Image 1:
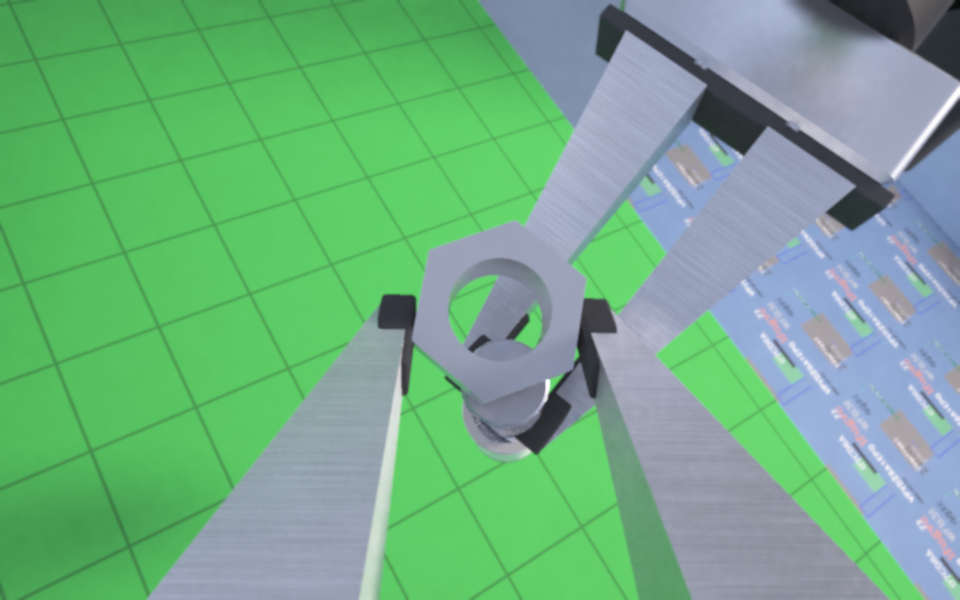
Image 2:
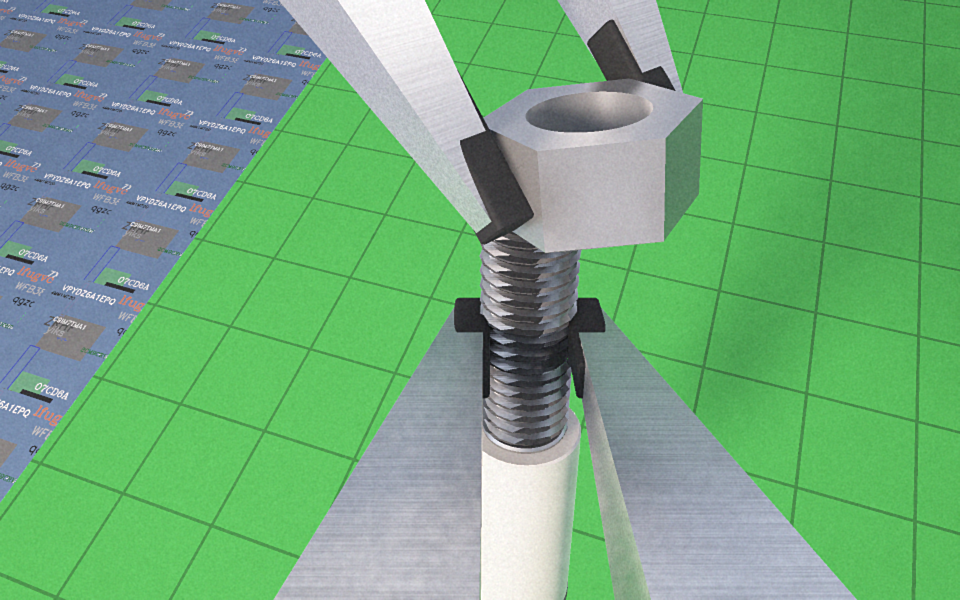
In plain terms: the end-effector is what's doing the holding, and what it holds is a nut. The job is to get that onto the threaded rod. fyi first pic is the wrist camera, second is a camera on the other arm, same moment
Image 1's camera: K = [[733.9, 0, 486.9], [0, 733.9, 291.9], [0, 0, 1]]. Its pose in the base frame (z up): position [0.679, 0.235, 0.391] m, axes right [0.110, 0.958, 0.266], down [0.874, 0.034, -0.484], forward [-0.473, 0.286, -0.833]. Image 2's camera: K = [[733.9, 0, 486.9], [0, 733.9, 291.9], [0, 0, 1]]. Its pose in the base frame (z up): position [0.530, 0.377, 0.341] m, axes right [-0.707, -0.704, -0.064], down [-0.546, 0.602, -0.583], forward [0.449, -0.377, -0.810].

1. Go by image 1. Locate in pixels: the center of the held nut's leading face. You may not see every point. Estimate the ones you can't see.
(495, 321)
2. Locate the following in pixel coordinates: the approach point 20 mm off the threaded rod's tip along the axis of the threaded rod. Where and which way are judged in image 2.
(535, 108)
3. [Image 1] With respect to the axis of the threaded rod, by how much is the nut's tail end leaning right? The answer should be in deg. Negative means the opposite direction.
4
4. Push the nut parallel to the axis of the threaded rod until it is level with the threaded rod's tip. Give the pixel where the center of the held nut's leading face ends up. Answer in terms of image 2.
(591, 216)
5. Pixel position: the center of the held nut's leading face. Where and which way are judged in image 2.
(592, 205)
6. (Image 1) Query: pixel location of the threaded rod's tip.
(505, 381)
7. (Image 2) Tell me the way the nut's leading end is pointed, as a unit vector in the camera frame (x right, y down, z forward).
[0.11, 0.85, 0.51]
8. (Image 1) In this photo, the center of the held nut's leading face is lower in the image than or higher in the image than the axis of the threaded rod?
Higher
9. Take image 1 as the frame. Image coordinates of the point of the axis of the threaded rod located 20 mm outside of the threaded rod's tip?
(504, 369)
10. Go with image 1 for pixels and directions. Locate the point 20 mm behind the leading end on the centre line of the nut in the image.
(500, 309)
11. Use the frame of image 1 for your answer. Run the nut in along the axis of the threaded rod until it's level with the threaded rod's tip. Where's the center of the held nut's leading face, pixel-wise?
(495, 323)
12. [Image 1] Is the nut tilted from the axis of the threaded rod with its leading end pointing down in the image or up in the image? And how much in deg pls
Up, 5°
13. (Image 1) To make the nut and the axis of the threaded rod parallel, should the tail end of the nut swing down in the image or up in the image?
Up
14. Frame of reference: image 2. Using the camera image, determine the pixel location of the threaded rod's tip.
(532, 195)
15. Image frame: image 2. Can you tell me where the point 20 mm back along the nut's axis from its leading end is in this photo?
(588, 112)
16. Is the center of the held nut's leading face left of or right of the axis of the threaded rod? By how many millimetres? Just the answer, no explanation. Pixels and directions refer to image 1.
Left, 2.5 mm
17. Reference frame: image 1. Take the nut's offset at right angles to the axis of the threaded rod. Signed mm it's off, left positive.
2.5 mm
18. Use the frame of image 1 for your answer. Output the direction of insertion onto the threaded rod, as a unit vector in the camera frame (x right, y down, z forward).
[0.03, 0.26, 0.97]
